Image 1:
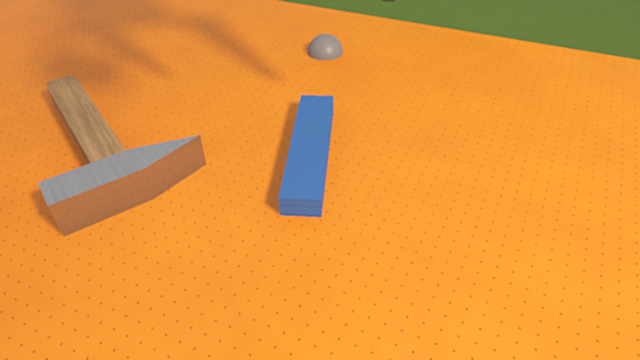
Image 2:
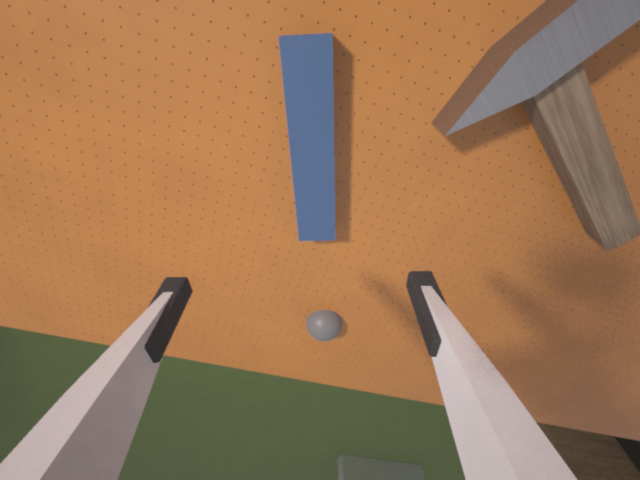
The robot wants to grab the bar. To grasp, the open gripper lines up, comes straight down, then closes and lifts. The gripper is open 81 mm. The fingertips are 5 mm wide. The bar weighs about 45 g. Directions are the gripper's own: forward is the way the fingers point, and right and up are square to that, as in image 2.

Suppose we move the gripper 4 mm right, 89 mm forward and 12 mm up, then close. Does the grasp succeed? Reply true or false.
false

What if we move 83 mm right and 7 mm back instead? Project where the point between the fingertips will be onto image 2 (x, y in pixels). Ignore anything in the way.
(532, 289)

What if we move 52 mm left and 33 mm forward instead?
(190, 234)

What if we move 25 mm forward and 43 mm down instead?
(306, 308)

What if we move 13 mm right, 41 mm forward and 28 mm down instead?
(330, 266)
